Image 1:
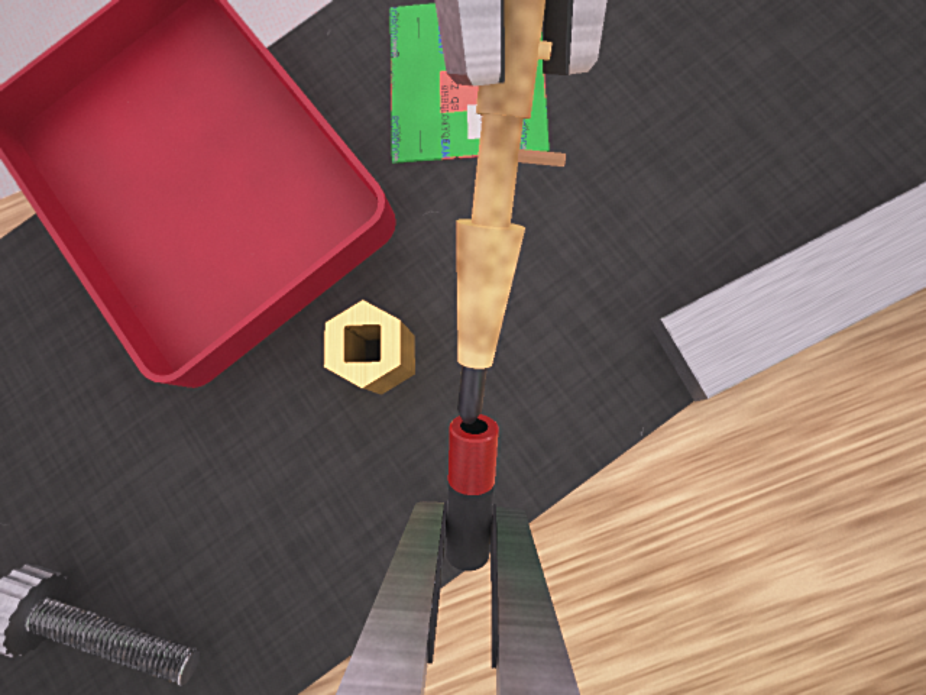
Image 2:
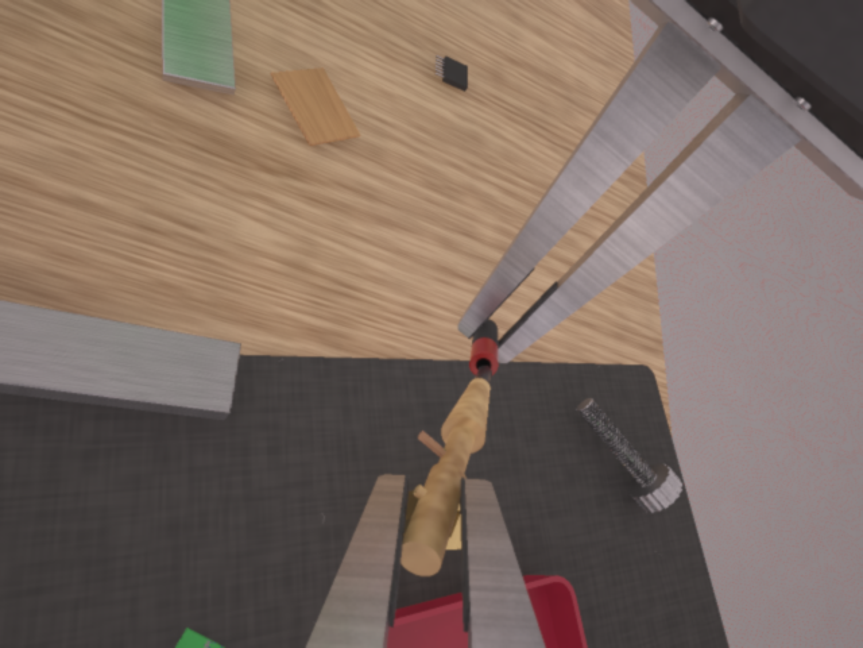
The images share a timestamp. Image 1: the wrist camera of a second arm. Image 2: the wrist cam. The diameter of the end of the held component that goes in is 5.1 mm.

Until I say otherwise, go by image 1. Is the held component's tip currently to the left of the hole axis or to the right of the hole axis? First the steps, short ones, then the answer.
Leading end at (468, 421), hole at (474, 426)
Gap along the axis ≈ 1.2 mm
Pushed straight in, it lands at (468, 425)
Its miss has a component of 6.1 px left
Scale that way ≈ 4.84 px/mm
Offset = 6.1 / 4.84 = 1.3 mm
So: left
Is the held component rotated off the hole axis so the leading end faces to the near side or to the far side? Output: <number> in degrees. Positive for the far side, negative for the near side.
-9
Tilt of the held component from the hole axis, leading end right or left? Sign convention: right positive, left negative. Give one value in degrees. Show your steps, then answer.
Leading end at (468, 421)
50 mm back along its center line: (496, 170)
If it were straight, that would be at (479, 174)
The difference has a component of 17.3 px right
At about 5.75 px/mm, that's 17.3 / 5.75 = 3.0 mm
Its back end leans asin(3.0 / 50) = 3° that way, so its leading end points left
So: -3
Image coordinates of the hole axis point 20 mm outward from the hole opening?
(478, 339)
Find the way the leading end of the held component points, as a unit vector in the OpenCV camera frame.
[-0.09, 0.95, 0.31]
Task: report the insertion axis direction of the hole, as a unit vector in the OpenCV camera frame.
[-0.03, 0.89, 0.45]
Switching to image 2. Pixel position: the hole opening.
(483, 365)
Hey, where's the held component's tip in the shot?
(486, 368)
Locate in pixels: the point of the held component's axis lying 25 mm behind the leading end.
(472, 406)
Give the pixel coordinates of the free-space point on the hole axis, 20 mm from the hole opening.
(482, 390)
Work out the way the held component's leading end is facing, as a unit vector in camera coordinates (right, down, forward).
[0.27, -0.39, 0.88]
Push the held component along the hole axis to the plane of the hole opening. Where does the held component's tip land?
(486, 367)
